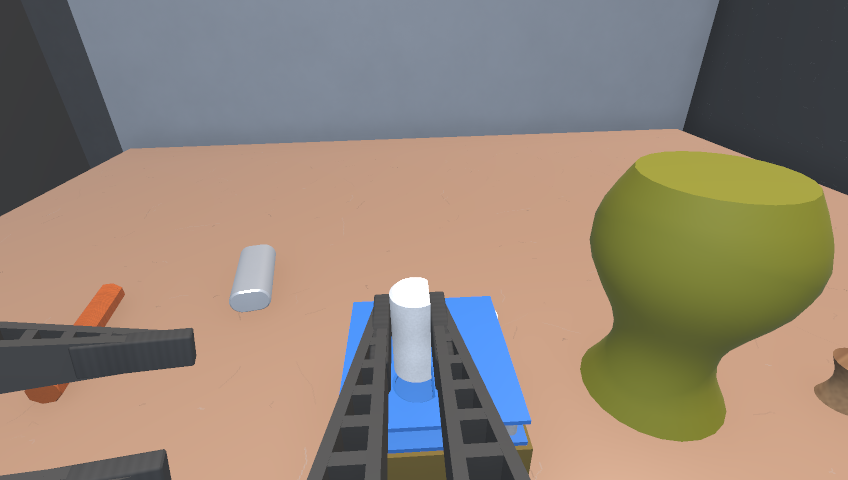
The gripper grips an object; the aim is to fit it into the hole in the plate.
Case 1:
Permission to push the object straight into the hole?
Yes. It's lined up and straight, so push it straight in.
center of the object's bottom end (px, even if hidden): (417, 367)
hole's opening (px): (417, 381)
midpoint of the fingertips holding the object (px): (409, 306)
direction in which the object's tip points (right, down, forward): [0.02, 0.88, 0.48]
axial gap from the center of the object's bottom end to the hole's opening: 9 mm
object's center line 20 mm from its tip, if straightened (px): (415, 328)
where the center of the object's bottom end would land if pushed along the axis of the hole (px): (417, 382)
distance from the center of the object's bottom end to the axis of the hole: 0 mm
